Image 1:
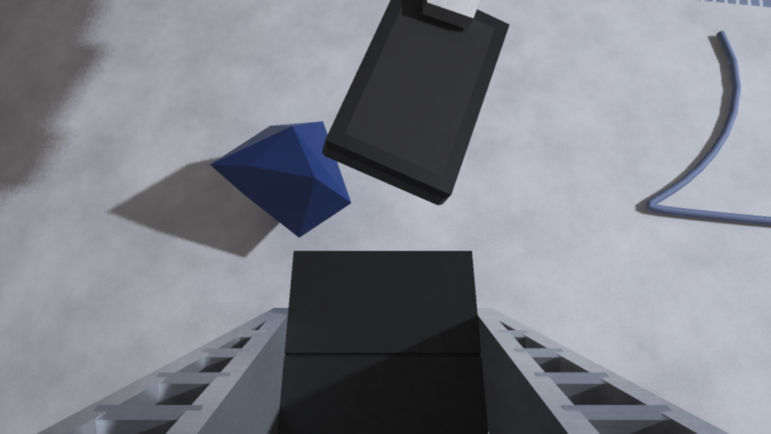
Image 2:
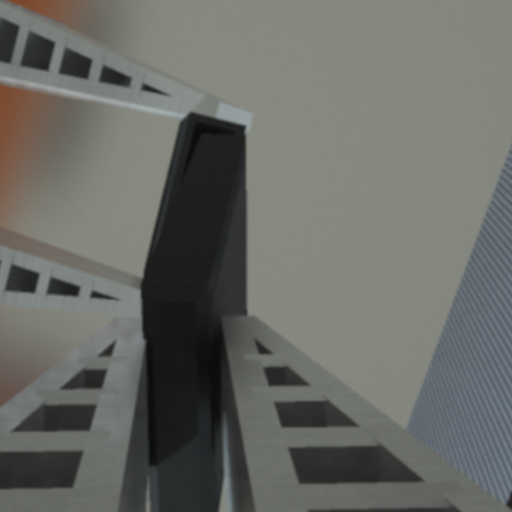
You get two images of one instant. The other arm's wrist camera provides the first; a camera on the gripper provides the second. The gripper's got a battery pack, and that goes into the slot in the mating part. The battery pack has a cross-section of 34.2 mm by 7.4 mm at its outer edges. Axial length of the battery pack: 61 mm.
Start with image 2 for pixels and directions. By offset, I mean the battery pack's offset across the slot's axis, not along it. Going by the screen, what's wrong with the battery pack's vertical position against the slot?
It's low

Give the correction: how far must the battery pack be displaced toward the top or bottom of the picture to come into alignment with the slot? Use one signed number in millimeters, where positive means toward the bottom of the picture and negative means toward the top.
-1.2 mm

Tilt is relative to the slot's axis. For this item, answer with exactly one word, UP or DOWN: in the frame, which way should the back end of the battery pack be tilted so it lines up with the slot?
UP

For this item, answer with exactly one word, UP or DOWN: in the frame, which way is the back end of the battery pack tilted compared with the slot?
DOWN

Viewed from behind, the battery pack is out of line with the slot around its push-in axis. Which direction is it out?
Counterclockwise

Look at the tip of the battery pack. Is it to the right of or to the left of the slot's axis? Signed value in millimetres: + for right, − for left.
3.8

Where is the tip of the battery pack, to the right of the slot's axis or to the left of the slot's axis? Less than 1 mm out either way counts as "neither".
right

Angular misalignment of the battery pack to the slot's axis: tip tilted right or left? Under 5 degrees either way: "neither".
right

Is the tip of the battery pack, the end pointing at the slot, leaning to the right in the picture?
Yes
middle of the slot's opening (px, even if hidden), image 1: [382, 262]
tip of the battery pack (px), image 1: [383, 177]
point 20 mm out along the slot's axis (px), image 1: [382, 186]
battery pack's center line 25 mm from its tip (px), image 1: [415, 100]
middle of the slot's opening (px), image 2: [195, 212]
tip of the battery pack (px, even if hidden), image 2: [225, 227]
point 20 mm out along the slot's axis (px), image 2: [202, 218]
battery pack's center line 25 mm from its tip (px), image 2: [210, 290]
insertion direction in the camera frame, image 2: [-0.07, 0.01, 1.00]
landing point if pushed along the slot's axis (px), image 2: [214, 218]
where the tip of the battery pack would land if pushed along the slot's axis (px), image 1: [384, 269]

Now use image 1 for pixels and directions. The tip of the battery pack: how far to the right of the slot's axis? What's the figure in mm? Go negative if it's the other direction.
0.3
